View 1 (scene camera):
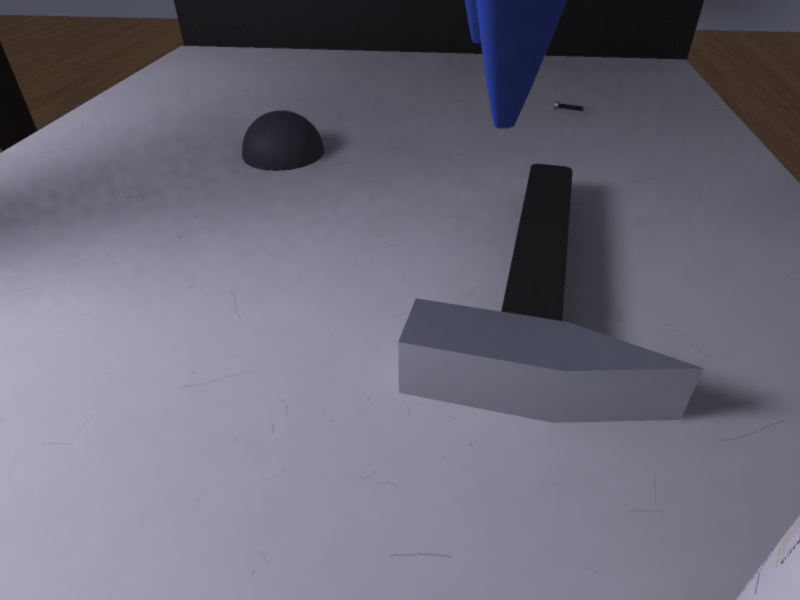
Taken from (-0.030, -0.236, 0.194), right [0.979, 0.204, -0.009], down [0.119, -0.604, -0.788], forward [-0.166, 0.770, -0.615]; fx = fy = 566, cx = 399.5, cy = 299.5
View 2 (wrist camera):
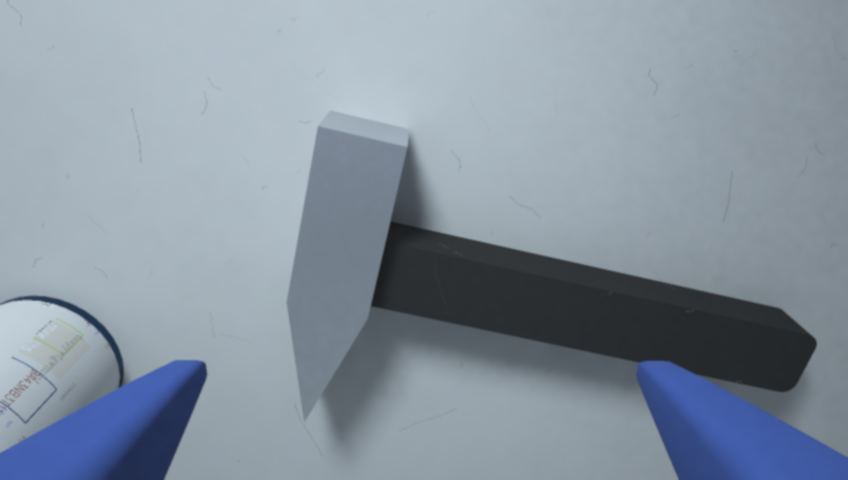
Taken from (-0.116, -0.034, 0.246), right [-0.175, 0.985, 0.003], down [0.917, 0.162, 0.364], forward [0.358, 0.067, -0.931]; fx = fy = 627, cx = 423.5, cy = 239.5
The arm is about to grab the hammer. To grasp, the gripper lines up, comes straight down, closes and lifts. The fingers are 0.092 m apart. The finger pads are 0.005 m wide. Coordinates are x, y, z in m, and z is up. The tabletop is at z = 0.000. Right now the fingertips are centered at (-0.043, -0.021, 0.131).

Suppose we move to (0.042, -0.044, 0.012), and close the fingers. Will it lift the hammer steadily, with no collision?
No

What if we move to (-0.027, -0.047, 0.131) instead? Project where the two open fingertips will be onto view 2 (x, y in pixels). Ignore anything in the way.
(84, 410) and (502, 411)

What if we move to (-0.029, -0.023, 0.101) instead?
(232, 347) and (578, 348)
